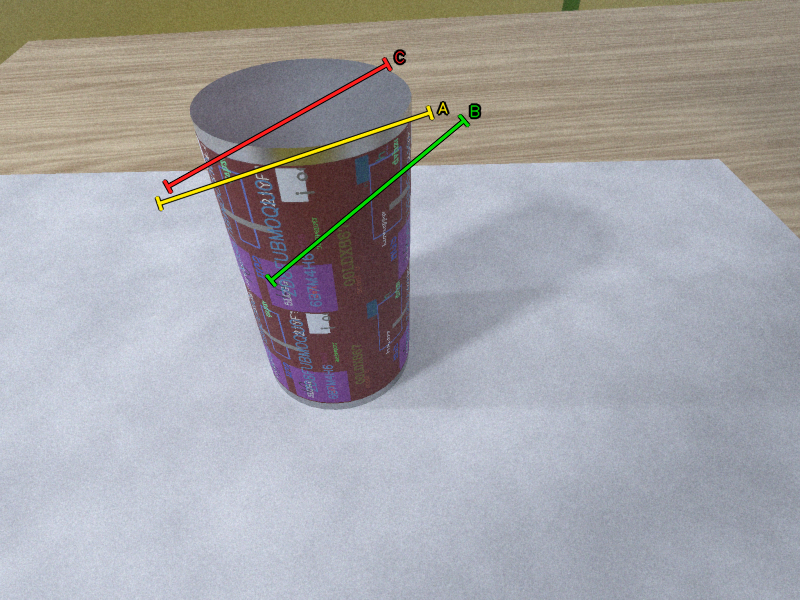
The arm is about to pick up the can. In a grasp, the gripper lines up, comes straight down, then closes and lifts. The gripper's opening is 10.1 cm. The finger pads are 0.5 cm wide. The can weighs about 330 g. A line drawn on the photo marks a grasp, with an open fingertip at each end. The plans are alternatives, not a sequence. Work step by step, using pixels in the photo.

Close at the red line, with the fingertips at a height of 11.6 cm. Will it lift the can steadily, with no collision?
Open fingertips: (167, 186) and (387, 64)
Way in: clear.
The fingers overlap it by 0.6 cm from their tips.
Width at the pads: 6.5 cm
Once gripped, the pads press on it head-on.
Weight: about 330 g
Center of mass: (326, 252), 0.3 cm horizontally from the middle of where it's gripped
The pads can hold that.
Answer: Yes

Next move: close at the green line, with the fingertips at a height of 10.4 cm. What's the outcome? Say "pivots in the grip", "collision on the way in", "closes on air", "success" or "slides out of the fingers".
Open fingertips: (271, 280) and (463, 120)
Way in: clear.
The fingers overlap it by 1.8 cm from their tips.
They meet a corner or a slope.
That's too steep for friction to hold.
Answer: slides out of the fingers
